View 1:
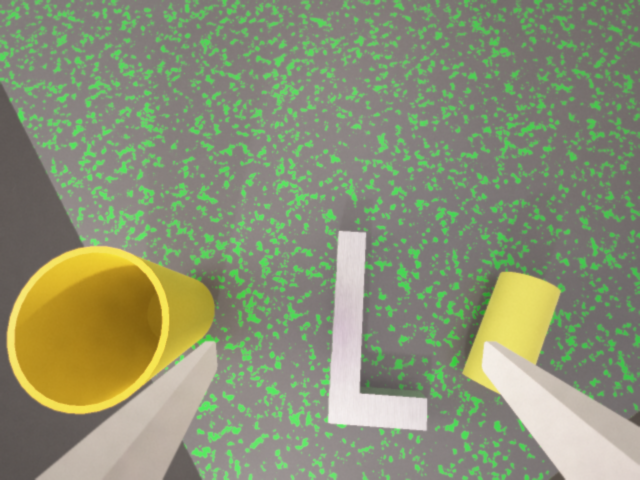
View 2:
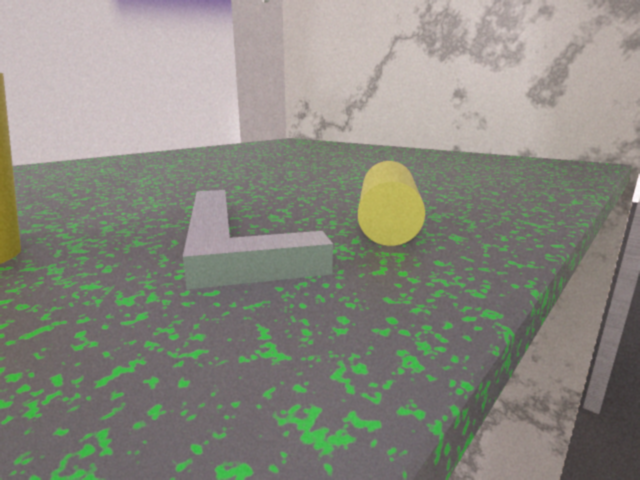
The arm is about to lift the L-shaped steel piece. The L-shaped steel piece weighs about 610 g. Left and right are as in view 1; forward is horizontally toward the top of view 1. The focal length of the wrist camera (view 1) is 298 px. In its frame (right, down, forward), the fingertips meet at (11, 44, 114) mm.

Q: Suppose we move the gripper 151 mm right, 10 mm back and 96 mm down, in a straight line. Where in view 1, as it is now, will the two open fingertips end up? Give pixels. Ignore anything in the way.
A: (481, 339) and (629, 339)

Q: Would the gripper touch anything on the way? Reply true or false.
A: false
